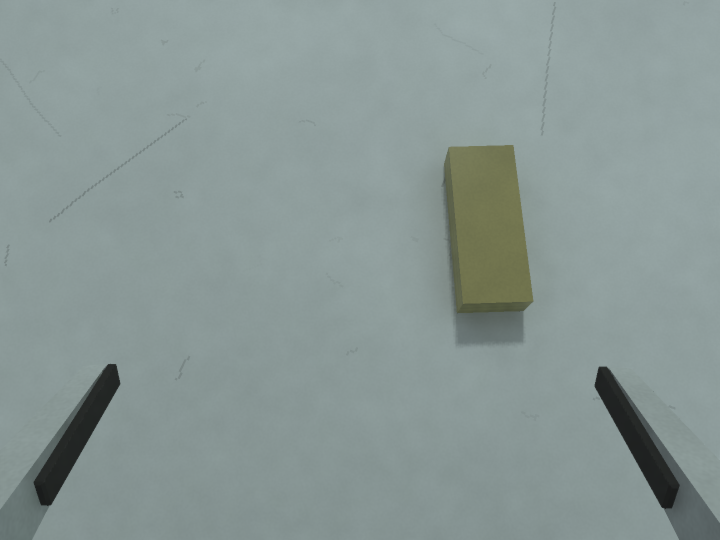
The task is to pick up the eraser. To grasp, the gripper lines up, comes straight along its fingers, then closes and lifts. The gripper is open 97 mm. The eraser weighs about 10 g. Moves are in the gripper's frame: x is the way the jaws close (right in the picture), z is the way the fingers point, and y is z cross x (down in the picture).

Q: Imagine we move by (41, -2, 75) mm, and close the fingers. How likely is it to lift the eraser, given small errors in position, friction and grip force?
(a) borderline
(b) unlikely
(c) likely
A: a
